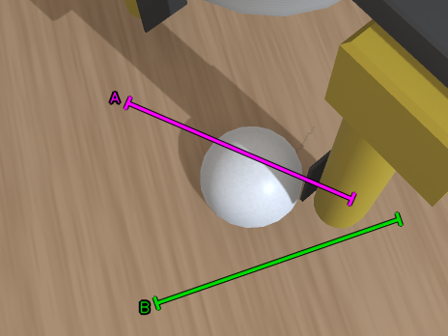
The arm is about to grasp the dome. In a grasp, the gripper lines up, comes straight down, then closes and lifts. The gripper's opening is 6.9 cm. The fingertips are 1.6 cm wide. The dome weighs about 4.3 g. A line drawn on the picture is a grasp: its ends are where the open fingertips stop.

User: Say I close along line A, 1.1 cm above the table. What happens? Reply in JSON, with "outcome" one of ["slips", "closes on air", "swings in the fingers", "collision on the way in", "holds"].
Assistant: {"outcome": "slips"}
